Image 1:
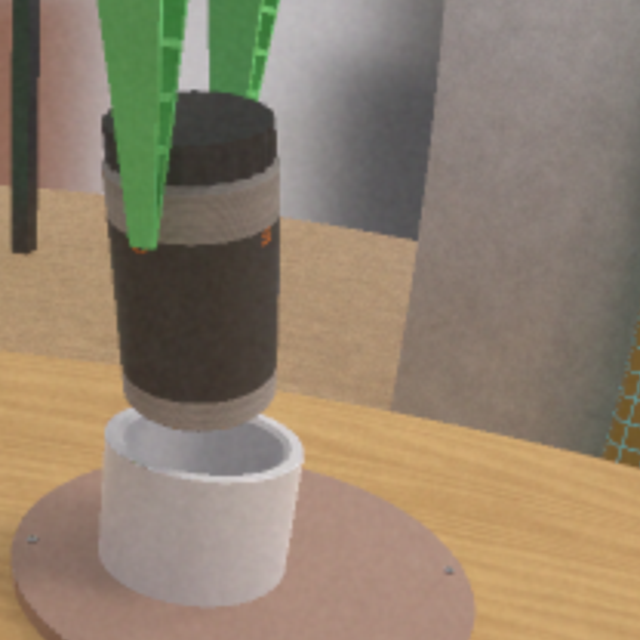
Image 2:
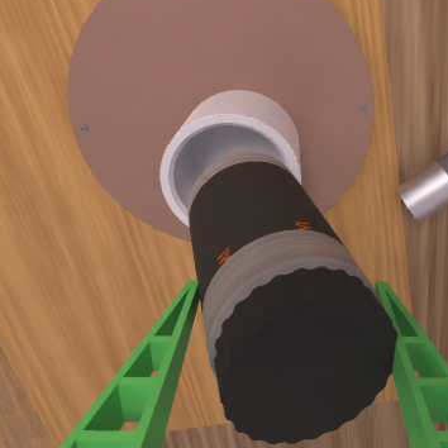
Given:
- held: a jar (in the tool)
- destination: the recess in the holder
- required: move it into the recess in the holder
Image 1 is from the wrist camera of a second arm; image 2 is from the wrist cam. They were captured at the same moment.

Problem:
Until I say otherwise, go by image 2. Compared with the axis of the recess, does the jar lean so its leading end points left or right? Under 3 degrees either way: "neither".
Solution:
Left
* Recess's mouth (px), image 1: x=204, y=437
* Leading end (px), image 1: x=199, y=388
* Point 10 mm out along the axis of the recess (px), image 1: x=207, y=410
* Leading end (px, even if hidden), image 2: x=244, y=202
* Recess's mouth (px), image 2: x=230, y=181
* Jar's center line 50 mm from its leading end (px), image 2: x=271, y=268
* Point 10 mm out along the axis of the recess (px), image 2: x=228, y=190
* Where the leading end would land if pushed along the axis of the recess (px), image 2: x=248, y=182
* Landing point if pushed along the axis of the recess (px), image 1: x=194, y=445
